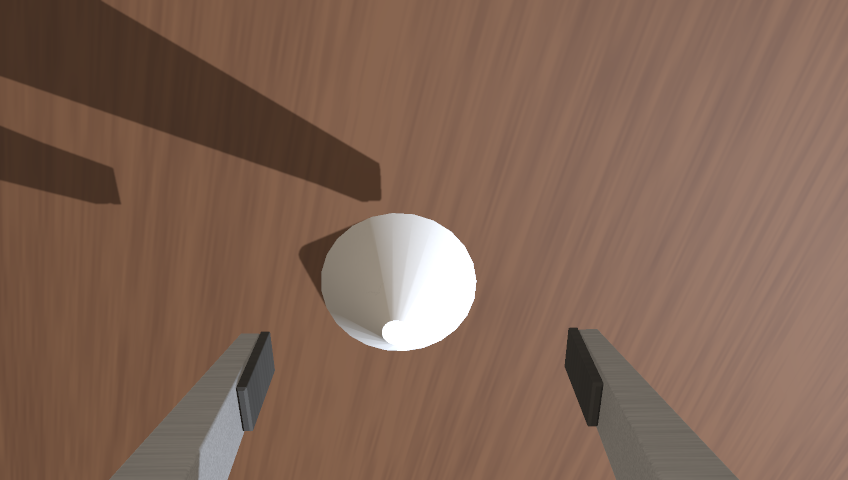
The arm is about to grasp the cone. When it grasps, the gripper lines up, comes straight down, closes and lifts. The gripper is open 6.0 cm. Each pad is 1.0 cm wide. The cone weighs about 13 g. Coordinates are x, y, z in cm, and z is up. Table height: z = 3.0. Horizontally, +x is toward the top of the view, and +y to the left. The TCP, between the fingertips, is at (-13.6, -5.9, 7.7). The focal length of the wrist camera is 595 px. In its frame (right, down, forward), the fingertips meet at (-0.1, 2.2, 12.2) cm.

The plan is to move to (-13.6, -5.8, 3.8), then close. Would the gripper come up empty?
Yes
